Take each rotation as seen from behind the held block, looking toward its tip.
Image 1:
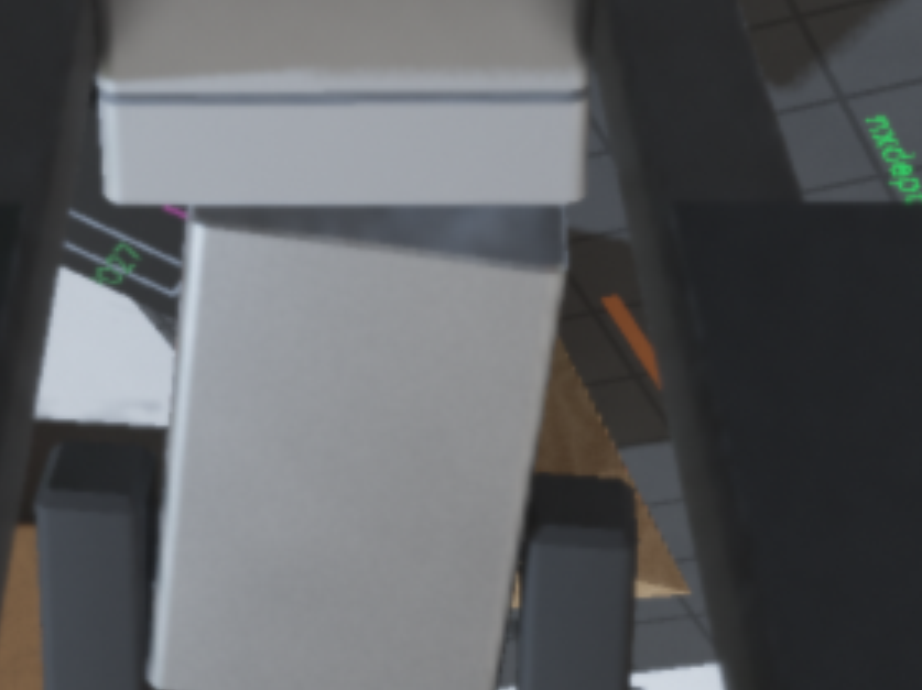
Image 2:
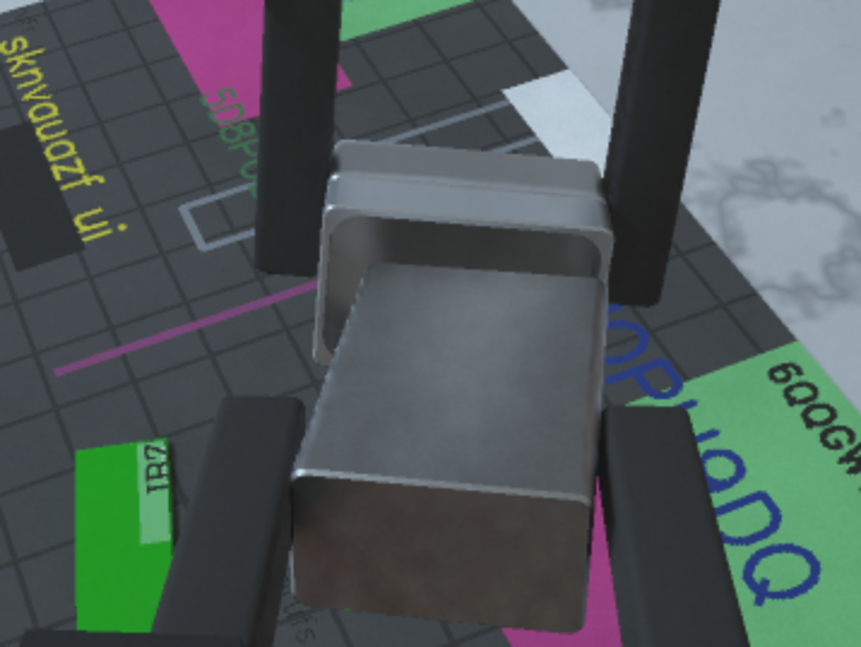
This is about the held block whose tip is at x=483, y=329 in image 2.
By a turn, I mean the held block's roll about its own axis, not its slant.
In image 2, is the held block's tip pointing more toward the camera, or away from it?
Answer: Away
